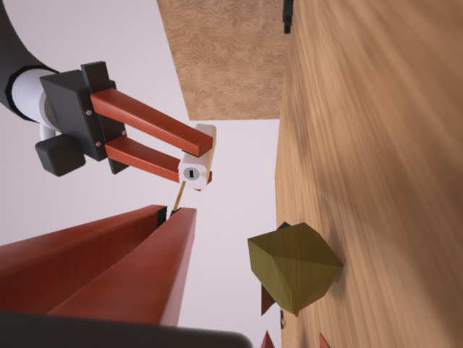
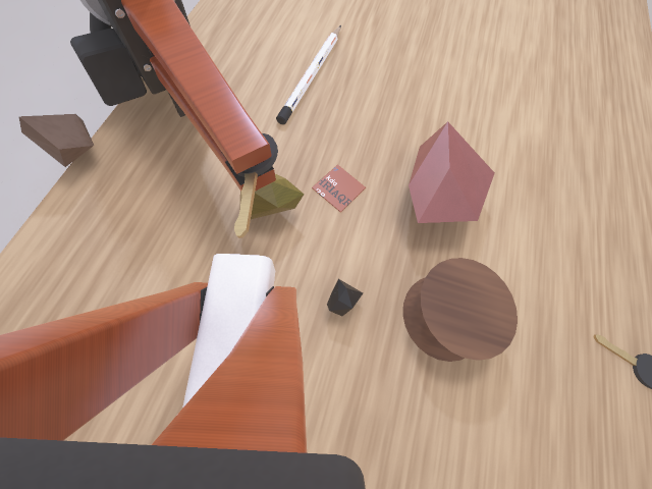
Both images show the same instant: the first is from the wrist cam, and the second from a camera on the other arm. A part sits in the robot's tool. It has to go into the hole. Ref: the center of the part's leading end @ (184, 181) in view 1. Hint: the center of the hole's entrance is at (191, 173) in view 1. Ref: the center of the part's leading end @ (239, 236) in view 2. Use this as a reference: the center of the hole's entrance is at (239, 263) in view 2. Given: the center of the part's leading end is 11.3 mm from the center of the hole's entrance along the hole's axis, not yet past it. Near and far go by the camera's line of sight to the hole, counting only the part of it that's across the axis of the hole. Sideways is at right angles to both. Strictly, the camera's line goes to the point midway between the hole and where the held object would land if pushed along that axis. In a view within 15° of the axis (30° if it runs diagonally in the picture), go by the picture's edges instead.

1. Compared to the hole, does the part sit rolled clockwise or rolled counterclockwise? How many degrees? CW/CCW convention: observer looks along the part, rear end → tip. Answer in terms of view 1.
18° clockwise

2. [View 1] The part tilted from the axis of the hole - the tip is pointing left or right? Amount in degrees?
0°

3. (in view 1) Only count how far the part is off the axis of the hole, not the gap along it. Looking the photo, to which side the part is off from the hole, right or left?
Left

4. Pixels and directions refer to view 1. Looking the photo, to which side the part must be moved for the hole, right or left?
Right

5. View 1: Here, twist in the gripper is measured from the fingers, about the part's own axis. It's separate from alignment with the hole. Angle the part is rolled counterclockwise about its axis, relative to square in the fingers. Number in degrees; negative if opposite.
-18
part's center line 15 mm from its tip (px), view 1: (179, 195)
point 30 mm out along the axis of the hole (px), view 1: (183, 200)
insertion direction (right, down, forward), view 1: [0.06, -0.60, 0.79]
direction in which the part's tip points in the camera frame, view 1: [0.06, -0.60, 0.79]
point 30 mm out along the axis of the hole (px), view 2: (248, 204)
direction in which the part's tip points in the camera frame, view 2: [-0.05, 0.90, -0.43]
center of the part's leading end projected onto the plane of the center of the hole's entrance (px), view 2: (235, 260)
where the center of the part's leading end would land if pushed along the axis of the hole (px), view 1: (187, 172)

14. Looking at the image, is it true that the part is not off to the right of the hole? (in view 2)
Yes

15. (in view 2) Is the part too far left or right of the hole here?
left
